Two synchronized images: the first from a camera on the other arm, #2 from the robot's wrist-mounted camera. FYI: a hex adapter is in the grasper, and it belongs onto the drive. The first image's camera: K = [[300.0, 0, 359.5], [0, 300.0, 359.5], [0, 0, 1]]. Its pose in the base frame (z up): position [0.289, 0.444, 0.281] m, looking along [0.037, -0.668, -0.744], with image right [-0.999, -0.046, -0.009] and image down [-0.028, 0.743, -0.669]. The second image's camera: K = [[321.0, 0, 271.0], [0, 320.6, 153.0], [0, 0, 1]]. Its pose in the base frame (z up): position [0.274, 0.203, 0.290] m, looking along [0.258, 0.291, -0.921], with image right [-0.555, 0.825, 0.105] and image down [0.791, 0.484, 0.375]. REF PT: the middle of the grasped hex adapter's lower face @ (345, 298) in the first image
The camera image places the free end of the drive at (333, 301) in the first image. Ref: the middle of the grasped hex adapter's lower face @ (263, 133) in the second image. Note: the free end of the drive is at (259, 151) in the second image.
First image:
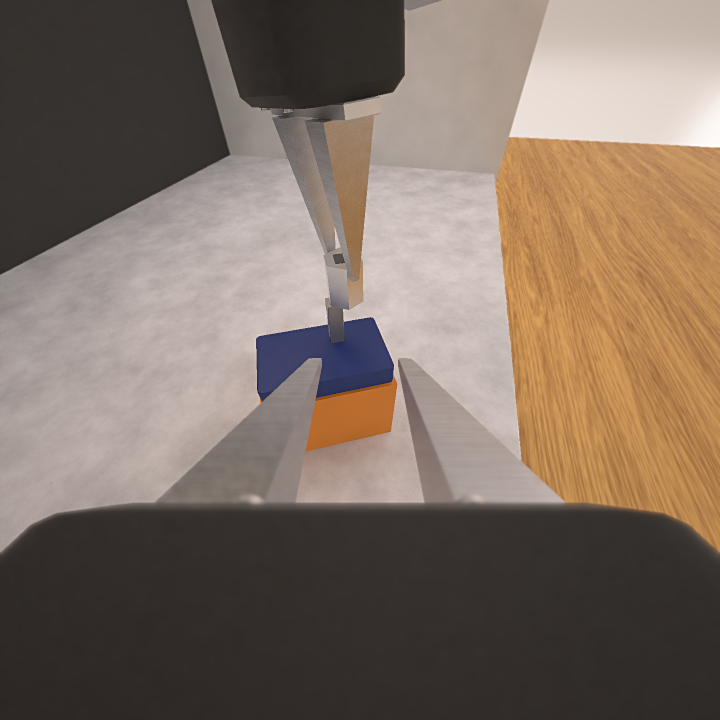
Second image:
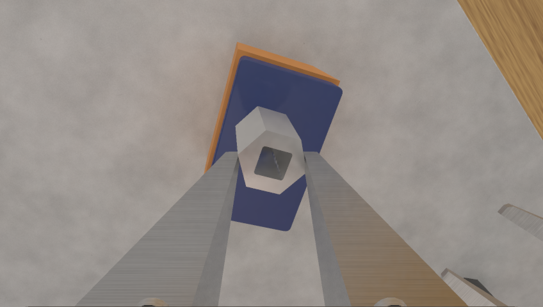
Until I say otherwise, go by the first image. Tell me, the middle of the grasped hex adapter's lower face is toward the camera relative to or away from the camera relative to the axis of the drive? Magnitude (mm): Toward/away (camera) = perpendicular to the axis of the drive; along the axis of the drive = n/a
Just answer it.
Away, 2 mm

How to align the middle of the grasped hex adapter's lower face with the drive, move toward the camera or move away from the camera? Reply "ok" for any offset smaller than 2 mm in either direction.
Toward
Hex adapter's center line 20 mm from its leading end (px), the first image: (344, 277)
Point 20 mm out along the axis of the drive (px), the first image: (331, 280)
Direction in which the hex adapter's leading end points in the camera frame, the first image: [0.02, 0.64, 0.77]
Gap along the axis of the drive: 1 mm
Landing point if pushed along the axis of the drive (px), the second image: (263, 133)
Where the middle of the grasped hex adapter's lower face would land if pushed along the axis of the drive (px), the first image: (345, 299)

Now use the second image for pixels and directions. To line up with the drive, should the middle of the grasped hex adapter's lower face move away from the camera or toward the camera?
Away

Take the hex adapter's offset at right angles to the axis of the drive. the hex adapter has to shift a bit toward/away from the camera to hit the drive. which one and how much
away, 9 mm
